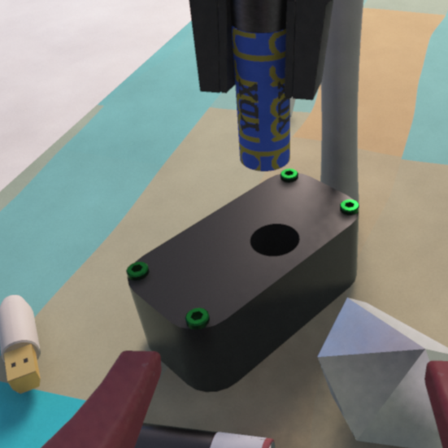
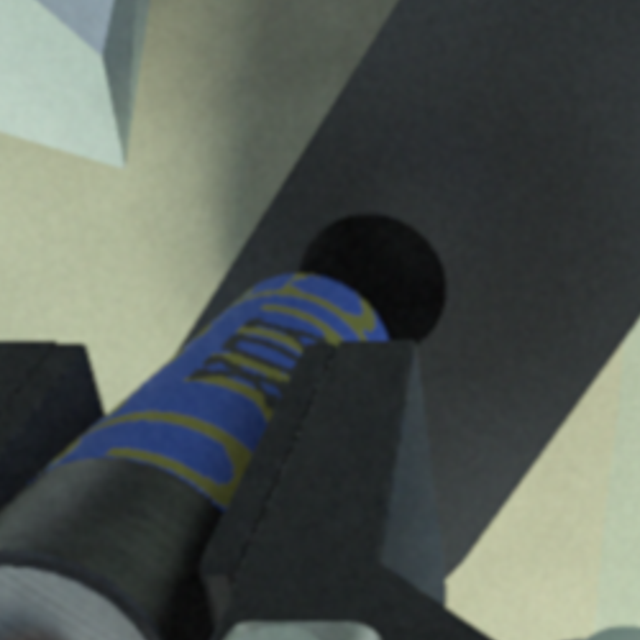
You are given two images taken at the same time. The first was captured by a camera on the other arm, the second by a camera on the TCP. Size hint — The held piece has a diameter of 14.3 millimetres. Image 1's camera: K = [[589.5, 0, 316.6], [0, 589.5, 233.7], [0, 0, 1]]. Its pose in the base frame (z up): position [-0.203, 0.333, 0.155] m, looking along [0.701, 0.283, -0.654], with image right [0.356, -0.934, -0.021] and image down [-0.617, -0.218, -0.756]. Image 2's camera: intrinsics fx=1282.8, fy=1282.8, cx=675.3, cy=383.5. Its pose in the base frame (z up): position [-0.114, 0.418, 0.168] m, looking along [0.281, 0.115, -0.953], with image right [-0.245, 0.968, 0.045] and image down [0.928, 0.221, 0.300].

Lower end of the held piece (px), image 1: (265, 158)
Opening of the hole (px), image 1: (274, 239)
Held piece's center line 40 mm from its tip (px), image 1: (260, 17)
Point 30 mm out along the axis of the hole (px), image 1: (267, 161)
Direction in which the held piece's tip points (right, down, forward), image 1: [-0.03, 0.78, 0.62]
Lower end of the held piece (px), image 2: (307, 354)
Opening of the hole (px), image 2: (372, 286)
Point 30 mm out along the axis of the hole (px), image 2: (310, 365)
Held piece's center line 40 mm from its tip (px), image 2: (114, 584)
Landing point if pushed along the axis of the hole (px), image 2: (375, 272)
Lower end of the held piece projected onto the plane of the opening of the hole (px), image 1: (272, 242)
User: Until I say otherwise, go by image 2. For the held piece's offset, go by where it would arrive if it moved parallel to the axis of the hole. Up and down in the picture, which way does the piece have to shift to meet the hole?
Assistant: Down
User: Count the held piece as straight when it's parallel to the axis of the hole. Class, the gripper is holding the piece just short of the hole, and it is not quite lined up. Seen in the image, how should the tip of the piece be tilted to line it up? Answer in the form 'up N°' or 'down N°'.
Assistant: down 3°
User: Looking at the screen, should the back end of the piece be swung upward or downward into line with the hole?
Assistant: upward
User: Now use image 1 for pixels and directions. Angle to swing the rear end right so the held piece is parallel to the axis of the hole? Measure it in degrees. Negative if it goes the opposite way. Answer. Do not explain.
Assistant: -3
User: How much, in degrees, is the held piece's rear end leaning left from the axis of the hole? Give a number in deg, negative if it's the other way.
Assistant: -3
